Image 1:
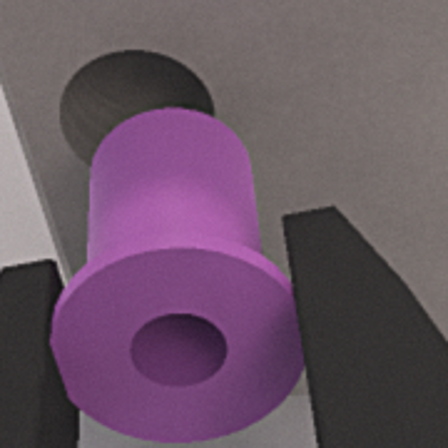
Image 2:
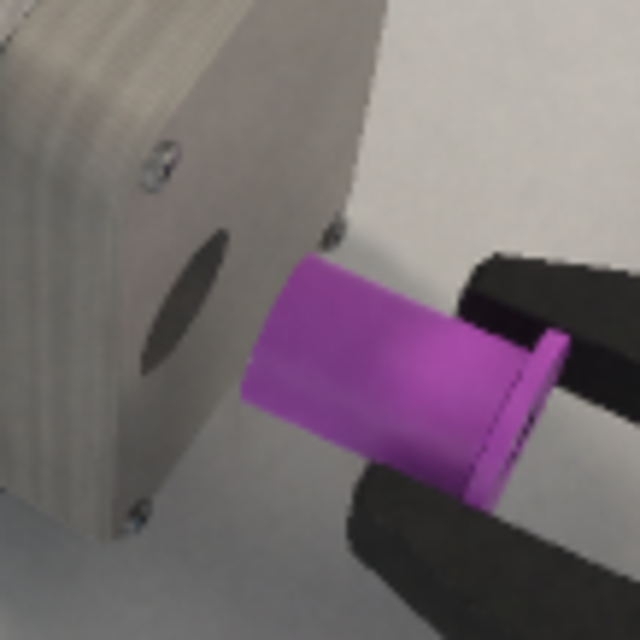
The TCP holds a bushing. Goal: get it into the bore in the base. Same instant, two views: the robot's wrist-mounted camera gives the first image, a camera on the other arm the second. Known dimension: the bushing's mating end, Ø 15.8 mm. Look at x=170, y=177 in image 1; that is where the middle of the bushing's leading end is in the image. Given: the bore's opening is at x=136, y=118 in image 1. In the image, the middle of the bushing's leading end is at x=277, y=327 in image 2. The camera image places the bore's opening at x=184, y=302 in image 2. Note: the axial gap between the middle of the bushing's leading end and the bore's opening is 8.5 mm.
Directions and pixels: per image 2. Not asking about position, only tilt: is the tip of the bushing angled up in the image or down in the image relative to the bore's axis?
down
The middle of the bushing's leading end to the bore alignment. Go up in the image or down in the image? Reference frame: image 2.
down
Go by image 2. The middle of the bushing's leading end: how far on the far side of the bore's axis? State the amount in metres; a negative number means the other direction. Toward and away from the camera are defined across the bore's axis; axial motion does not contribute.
0.0034
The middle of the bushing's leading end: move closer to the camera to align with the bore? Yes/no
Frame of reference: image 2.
yes
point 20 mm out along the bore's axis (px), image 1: x=121, y=237
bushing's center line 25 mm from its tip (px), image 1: x=178, y=344
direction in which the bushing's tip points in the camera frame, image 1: [0.02, -0.59, 0.81]
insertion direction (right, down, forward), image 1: [0.09, -0.61, 0.79]
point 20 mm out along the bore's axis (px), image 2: x=362, y=403
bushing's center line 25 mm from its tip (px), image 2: x=513, y=436
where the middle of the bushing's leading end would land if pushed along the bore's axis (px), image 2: x=202, y=285
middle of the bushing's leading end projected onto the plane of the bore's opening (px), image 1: x=174, y=129
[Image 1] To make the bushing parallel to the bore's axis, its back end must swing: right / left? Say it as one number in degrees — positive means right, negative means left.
-4
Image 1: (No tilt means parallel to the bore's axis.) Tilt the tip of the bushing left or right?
Right
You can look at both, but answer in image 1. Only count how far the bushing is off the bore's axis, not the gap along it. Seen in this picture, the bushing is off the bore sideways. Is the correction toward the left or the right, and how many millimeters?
Toward the left, 4.0 mm
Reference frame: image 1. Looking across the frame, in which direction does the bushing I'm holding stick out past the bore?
To the right.
